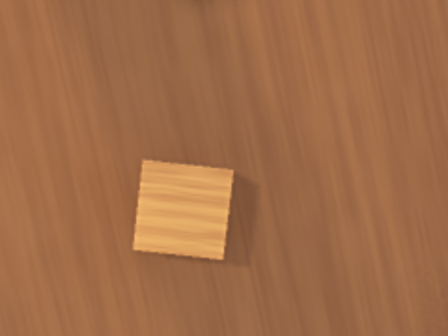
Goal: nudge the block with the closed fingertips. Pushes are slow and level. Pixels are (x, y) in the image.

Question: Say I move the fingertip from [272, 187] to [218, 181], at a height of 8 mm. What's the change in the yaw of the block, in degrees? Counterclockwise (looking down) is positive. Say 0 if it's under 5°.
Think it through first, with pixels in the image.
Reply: In the image, it goes mostly left.
The center of mass is at [182, 207].
The push's line passes above the center of mass.
Pushing left, above the center of mass, turns it counterclockwise.
Answer: 19
